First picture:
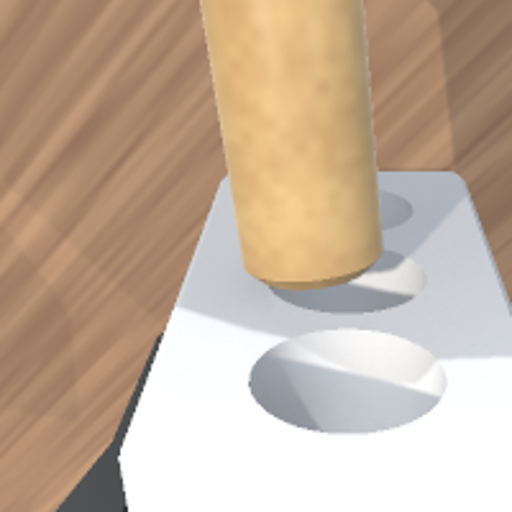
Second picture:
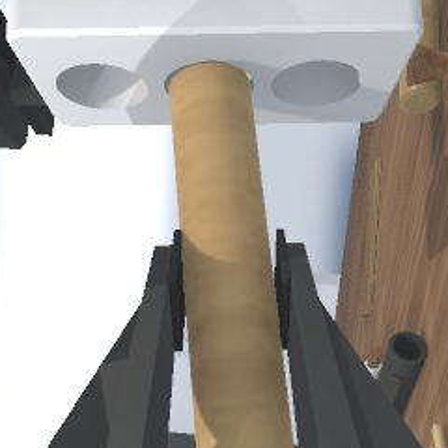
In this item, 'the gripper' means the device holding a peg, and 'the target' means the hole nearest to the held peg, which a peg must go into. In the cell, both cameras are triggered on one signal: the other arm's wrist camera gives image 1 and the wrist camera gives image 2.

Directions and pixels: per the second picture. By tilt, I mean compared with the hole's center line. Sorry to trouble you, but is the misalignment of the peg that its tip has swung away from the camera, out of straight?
Yes
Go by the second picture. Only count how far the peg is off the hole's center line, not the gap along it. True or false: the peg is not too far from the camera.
True
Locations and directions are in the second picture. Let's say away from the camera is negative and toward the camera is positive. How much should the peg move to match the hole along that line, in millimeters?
-4 mm
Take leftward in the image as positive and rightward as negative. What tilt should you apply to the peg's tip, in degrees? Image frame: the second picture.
-4°
